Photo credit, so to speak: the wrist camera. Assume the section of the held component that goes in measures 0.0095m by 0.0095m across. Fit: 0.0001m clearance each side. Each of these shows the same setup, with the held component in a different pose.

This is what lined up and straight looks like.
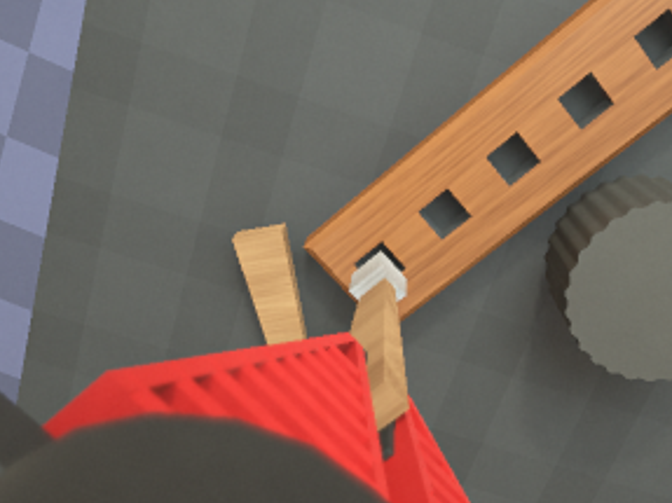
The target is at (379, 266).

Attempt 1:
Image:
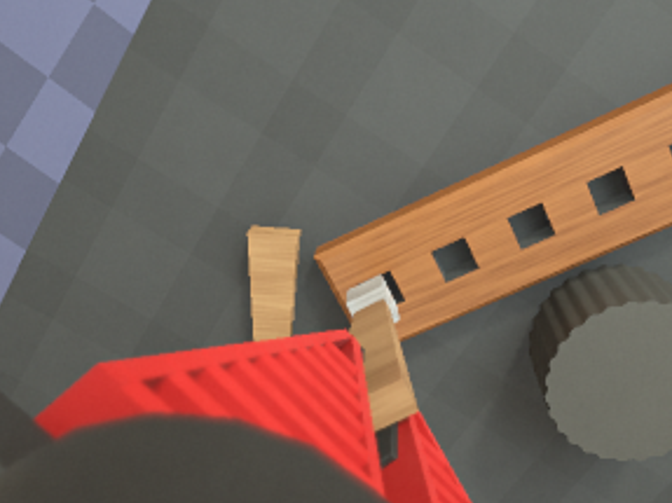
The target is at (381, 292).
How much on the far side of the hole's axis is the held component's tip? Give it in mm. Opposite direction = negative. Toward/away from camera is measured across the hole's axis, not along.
-2.7
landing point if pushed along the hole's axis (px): (374, 282)
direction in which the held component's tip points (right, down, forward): [-0.04, -0.25, 0.97]

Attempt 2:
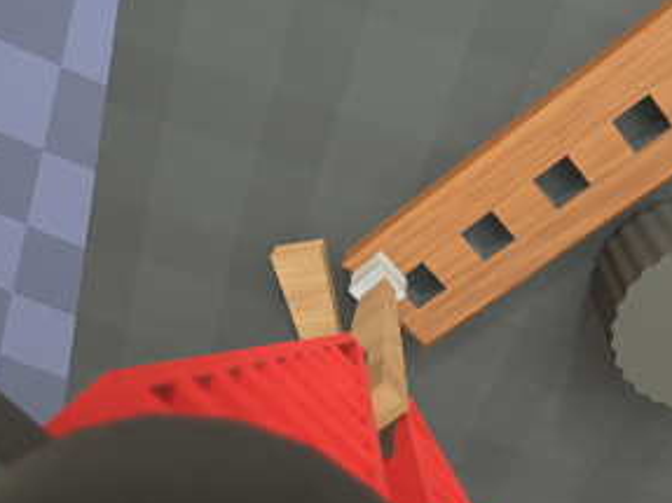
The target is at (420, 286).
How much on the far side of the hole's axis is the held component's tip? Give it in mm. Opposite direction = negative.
-2.5
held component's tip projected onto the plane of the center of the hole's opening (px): (379, 272)
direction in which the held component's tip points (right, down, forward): [0.01, -0.35, 0.94]

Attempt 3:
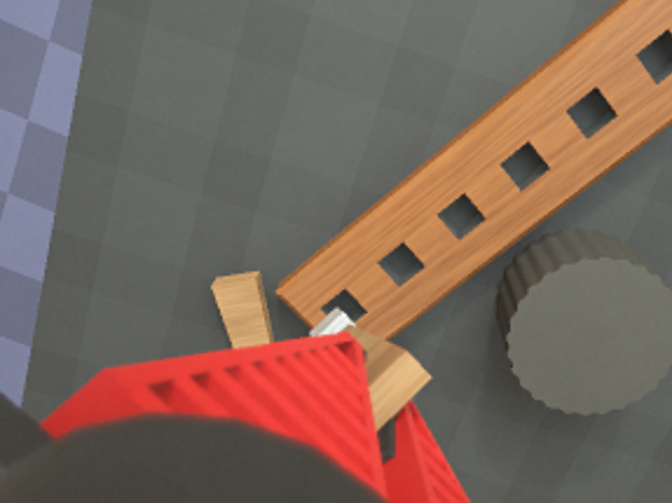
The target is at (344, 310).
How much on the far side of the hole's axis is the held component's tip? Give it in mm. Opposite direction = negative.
-4.1
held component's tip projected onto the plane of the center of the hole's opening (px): (343, 296)
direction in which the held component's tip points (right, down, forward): [-0.22, -0.06, 0.97]
